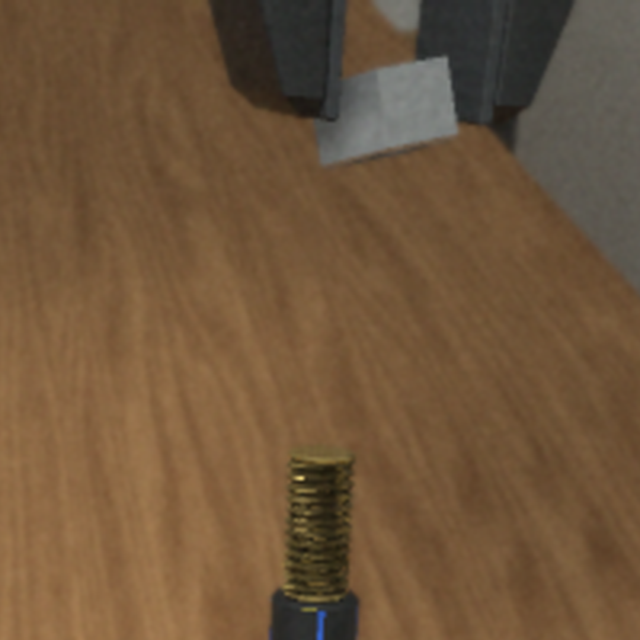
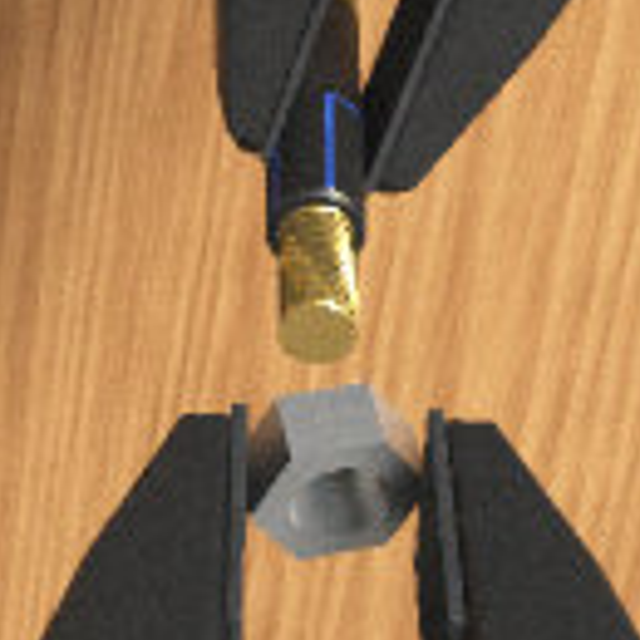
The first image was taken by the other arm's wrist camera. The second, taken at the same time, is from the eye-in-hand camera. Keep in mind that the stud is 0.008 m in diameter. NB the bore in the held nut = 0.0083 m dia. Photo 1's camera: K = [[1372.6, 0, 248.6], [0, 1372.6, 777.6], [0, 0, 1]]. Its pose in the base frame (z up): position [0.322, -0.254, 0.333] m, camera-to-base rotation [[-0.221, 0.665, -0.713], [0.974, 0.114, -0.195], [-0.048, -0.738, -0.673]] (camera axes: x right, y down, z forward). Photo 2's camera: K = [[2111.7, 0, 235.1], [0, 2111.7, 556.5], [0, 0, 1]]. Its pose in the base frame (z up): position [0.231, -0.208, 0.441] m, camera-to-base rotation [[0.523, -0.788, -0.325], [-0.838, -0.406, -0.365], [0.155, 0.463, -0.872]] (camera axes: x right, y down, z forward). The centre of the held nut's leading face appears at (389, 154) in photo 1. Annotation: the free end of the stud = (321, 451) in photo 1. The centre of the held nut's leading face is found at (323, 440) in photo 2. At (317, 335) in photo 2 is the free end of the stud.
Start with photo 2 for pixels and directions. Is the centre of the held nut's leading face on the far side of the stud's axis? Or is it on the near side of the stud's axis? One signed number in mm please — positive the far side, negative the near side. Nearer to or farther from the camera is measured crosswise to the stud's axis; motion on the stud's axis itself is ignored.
-12.8

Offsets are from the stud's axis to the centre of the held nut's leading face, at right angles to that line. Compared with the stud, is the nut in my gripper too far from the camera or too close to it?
It's too close to the camera.

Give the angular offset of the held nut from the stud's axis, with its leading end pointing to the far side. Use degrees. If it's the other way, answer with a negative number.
-8

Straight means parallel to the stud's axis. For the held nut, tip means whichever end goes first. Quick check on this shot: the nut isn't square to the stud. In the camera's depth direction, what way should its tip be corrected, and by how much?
Away from the camera, 8°

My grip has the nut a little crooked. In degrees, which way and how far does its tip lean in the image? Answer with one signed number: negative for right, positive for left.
11°

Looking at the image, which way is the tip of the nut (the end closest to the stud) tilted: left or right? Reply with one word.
left

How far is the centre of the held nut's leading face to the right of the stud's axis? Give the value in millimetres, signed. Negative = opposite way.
0.4

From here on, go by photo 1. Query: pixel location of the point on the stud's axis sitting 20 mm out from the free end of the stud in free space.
(330, 261)

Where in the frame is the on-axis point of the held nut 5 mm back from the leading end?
(380, 97)

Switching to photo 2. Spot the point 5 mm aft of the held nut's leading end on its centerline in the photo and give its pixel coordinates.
(336, 486)

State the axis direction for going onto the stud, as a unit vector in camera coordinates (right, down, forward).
[0.02, -0.69, 0.72]

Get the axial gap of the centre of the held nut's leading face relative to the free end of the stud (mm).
30.5

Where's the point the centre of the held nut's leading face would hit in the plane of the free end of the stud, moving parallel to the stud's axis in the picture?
(319, 224)

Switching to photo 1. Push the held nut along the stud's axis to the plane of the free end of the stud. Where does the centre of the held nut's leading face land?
(370, 474)
